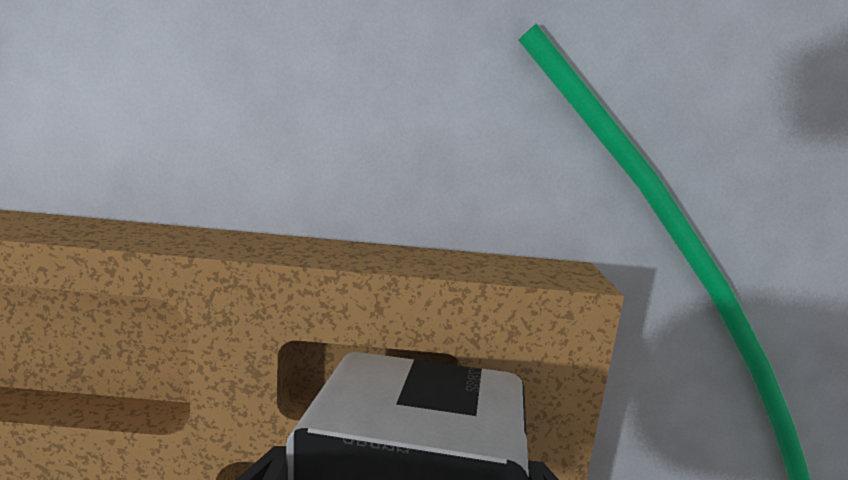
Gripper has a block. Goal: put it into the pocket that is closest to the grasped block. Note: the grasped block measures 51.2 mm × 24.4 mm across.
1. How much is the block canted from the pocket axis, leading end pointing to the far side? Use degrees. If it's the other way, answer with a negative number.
1
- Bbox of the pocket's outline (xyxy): [276, 338, 464, 433]
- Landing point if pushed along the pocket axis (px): (428, 392)
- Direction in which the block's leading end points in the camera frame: [0.16, -0.23, 0.96]

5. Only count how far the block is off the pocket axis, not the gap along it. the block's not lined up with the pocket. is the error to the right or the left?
to the right

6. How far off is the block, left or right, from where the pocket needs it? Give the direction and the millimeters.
17.4 mm right
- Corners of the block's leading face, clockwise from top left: (343, 351), (523, 375), (514, 451), (341, 424)

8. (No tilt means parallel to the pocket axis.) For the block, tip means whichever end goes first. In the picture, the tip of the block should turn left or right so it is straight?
left

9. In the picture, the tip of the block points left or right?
right
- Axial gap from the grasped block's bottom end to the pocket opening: 4.1 mm
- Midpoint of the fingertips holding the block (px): (407, 471)
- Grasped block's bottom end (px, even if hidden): (428, 400)
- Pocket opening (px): (368, 387)

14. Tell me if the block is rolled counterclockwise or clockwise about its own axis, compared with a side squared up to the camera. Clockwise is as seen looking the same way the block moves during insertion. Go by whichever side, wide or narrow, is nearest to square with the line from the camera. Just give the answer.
Counterclockwise
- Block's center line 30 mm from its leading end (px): (408, 471)

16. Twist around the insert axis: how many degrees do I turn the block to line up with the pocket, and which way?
2°, clockwise

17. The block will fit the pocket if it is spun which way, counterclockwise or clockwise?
clockwise
